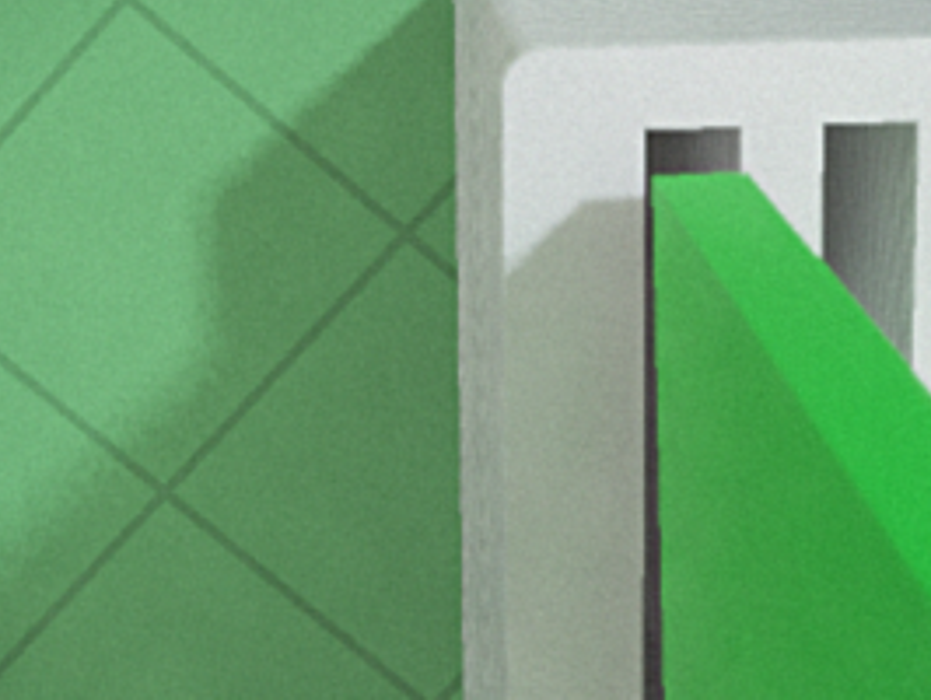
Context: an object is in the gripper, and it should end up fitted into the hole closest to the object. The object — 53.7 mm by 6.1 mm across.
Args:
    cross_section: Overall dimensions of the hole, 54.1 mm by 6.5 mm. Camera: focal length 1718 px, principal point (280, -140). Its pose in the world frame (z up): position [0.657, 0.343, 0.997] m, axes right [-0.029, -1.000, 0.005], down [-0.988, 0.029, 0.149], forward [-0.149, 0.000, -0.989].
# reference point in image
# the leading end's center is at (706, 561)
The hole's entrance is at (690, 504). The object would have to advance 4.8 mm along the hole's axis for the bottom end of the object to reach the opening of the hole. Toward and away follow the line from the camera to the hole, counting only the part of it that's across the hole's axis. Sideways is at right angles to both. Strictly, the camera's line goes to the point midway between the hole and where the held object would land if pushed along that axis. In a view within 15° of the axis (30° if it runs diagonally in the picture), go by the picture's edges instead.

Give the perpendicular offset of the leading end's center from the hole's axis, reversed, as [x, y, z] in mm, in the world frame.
[1.4, 0.0, 0.0]
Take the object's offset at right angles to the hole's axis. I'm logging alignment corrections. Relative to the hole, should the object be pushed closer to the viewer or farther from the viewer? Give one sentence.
It should be pushed closer to the viewer.
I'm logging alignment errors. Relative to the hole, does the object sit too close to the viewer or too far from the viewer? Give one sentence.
It sits too far from the viewer.
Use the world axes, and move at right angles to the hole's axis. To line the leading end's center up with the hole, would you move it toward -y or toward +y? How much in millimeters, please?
0.0 mm
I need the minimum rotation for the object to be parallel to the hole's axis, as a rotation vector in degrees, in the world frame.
[0, 0, 0]
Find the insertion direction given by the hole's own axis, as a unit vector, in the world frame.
[0.00, 0.00, -1.00]
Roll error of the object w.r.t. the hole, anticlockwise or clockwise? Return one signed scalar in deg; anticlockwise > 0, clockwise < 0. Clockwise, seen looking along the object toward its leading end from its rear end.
1
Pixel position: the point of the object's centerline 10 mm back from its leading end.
(748, 652)
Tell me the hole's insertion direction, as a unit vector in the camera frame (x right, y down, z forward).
[0.00, -0.15, 0.99]
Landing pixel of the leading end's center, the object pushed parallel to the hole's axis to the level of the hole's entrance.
(689, 523)
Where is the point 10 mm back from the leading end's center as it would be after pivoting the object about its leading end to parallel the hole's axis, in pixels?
(748, 652)
